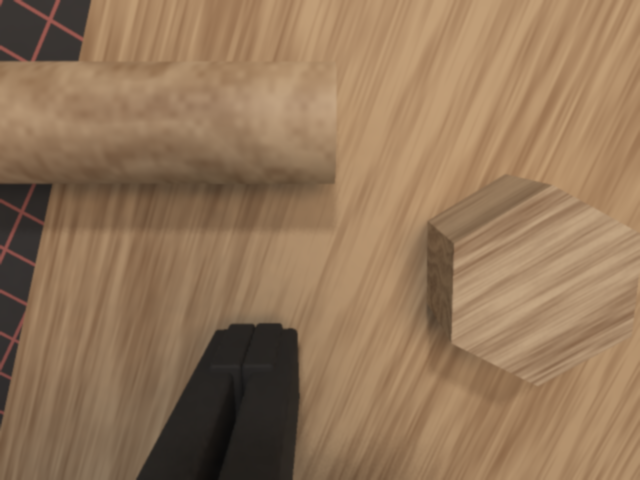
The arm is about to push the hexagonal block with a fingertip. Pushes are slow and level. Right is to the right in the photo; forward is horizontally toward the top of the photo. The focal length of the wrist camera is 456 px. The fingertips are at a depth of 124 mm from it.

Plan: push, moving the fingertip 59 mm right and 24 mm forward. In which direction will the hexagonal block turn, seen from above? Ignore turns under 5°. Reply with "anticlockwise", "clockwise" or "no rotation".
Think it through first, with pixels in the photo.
The push goes from [258, 365] to [483, 282].
In the photo, it goes mostly right.
The center of mass is at [520, 273].
The push's line passes through the center of mass.
Pushing right, through the center of mass, slides it with almost no turn.
Answer: no rotation
